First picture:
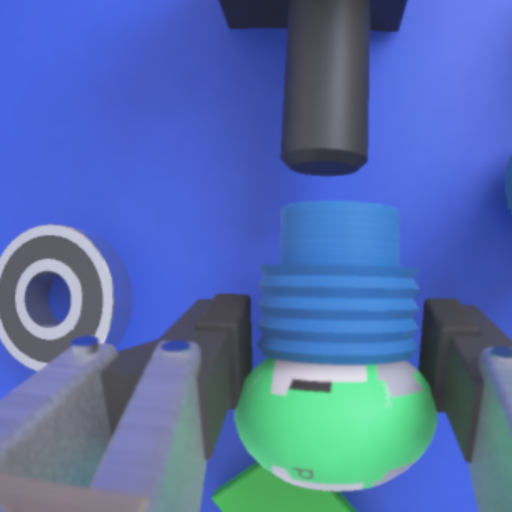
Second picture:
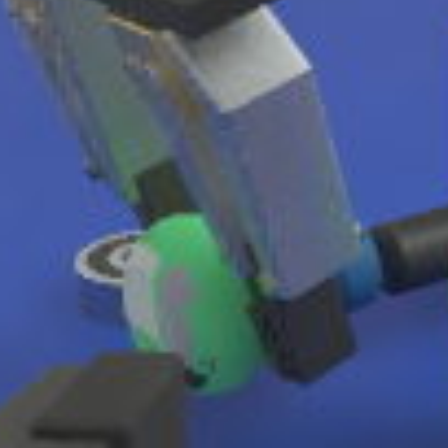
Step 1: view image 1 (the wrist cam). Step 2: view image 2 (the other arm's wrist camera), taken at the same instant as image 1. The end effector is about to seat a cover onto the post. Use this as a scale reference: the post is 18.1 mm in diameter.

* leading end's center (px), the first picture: [340, 210]
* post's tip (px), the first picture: [323, 169]
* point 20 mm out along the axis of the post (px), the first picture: [321, 266]
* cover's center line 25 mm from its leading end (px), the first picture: [337, 339]
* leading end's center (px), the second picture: [353, 259]
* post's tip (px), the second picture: [378, 262]
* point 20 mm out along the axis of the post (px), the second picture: [307, 283]
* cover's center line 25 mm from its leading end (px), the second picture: [259, 287]
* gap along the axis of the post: 9 mm
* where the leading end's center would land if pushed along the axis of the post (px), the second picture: [386, 250]
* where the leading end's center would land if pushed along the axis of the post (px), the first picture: [341, 164]
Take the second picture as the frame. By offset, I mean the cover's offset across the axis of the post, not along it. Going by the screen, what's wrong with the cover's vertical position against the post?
It's high
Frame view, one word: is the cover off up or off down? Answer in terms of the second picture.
up
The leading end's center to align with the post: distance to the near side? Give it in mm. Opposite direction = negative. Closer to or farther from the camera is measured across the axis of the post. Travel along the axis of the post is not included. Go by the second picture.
-5
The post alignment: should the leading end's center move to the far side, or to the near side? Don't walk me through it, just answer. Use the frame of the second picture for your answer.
far side
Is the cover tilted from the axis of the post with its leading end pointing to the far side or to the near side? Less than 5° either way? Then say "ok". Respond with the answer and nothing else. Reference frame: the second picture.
ok
